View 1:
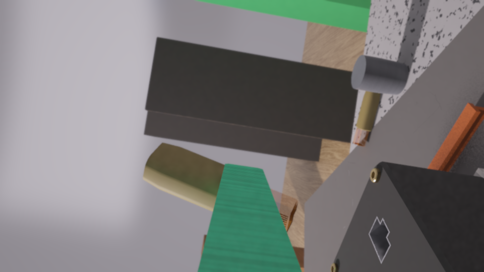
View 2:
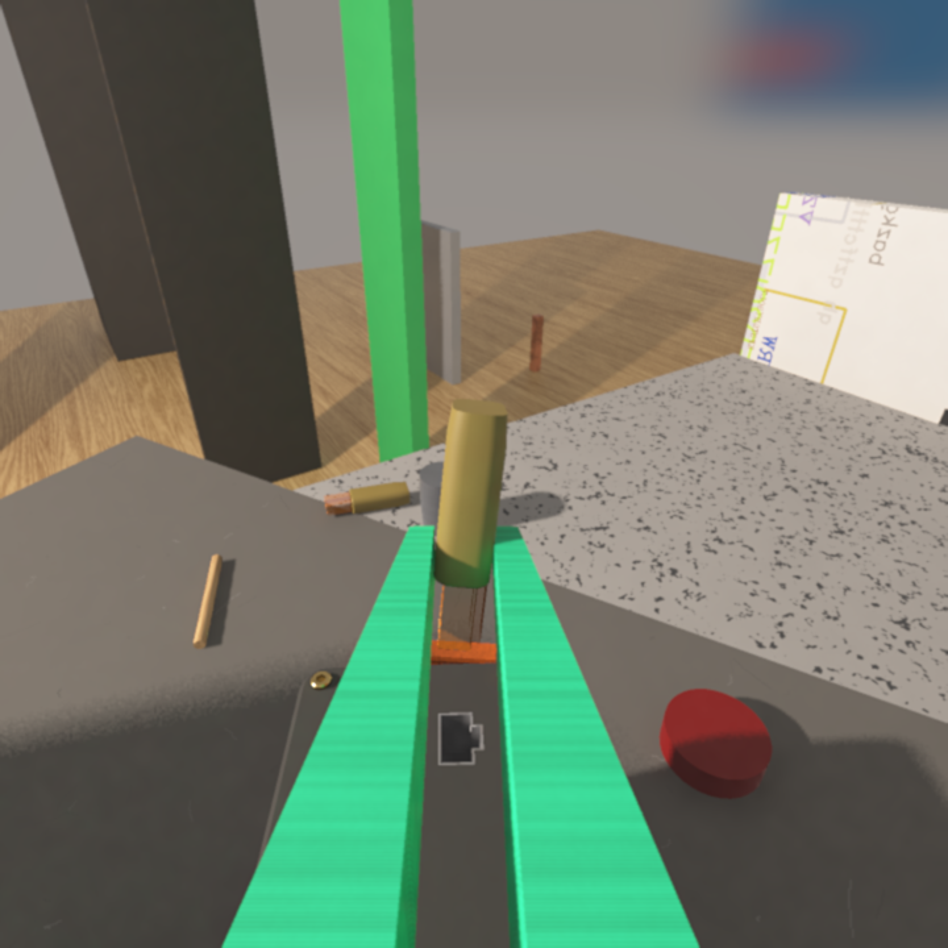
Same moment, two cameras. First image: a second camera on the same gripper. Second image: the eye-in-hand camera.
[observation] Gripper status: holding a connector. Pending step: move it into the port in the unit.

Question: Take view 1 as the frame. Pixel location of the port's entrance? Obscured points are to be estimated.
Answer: [379, 239]

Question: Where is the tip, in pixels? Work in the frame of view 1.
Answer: [291, 217]

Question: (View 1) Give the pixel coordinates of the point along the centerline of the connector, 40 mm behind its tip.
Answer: [178, 171]

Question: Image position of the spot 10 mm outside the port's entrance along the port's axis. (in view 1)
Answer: [349, 235]

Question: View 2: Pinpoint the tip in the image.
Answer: [454, 634]

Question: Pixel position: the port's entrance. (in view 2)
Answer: [455, 737]

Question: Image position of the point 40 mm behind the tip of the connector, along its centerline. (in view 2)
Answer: [474, 453]

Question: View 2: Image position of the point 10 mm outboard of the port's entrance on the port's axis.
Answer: [455, 709]

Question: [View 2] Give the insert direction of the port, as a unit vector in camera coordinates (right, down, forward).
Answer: [0.00, 0.86, 0.51]

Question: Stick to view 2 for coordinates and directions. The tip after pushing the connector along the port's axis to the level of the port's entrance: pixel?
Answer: [455, 720]

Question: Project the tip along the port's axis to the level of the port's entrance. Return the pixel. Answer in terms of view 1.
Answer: [374, 229]

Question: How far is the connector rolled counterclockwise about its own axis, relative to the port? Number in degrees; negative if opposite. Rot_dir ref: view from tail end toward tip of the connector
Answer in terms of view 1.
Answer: -2

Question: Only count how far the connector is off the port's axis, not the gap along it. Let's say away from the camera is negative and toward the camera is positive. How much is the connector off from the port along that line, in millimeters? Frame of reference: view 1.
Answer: -4 mm

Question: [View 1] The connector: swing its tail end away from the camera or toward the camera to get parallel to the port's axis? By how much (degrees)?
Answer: Toward, 7°

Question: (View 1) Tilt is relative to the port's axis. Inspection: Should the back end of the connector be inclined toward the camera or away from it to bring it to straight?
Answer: The back end should be inclined 7° toward the camera.

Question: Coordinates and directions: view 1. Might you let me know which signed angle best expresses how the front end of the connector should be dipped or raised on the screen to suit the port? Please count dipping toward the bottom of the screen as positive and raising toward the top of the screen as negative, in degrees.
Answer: -14°

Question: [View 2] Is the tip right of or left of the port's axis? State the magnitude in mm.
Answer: 0 mm
